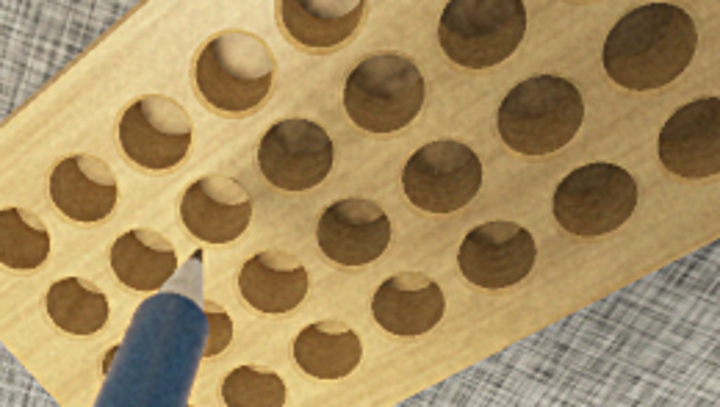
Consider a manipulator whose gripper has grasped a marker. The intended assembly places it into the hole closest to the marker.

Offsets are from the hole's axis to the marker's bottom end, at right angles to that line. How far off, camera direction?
4.4 mm too close to the camera.

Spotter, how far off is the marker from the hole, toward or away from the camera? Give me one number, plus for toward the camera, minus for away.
+4.4 mm

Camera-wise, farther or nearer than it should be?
Nearer
